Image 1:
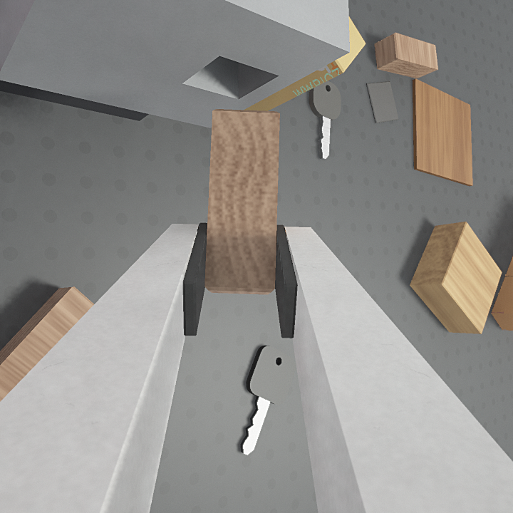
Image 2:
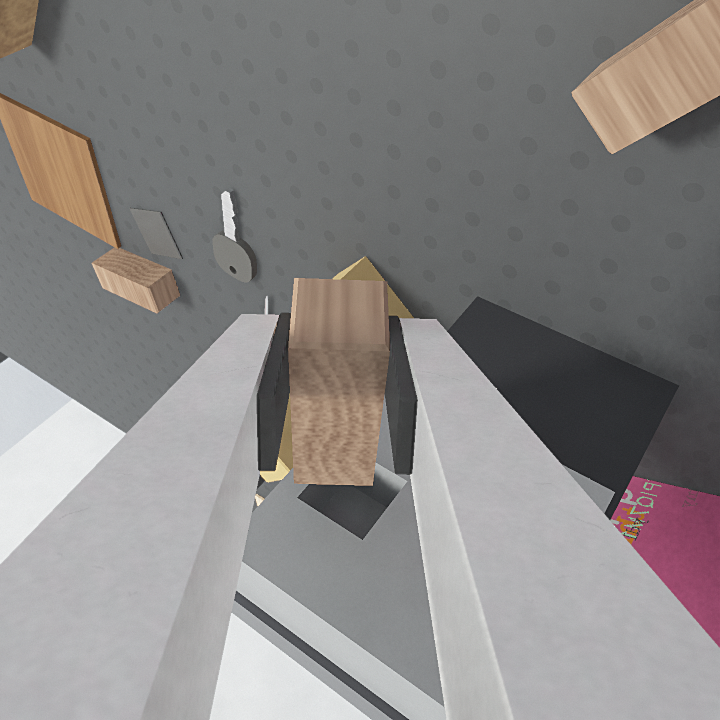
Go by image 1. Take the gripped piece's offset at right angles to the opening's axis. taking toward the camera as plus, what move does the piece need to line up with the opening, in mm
+3 mm
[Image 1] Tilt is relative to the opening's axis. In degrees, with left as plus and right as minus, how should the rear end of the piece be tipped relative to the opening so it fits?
-3°
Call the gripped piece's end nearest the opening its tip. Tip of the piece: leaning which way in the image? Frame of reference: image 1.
Right
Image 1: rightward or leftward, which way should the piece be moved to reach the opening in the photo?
leftward
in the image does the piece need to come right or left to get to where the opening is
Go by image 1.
left
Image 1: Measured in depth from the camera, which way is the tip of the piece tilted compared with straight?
Away from the camera
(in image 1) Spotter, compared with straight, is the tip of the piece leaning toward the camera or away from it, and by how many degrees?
Away from the camera, 2°
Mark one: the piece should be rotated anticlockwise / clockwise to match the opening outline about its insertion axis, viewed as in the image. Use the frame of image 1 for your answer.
clockwise
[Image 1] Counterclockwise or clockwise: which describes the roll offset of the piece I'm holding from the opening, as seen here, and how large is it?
Counterclockwise, 35°.
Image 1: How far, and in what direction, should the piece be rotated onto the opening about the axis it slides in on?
35 degrees clockwise
